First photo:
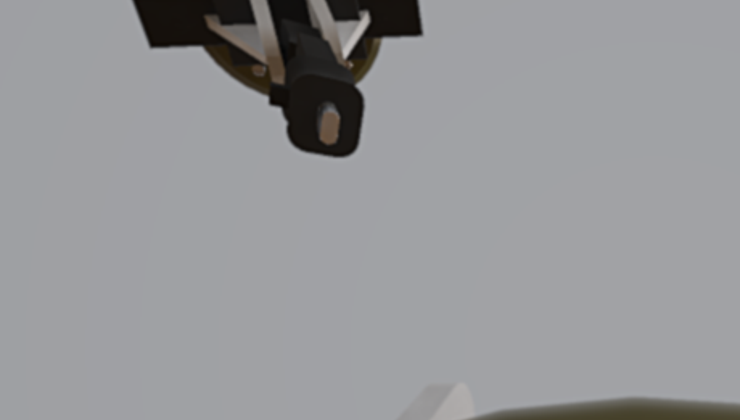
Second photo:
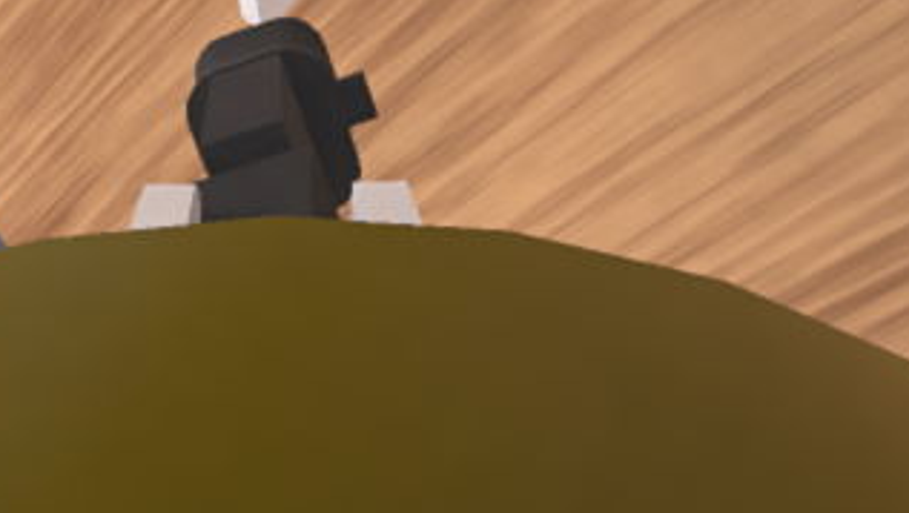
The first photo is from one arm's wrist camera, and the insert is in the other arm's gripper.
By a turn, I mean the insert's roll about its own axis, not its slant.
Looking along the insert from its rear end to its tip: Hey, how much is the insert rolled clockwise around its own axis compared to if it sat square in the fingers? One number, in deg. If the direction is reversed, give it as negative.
-18
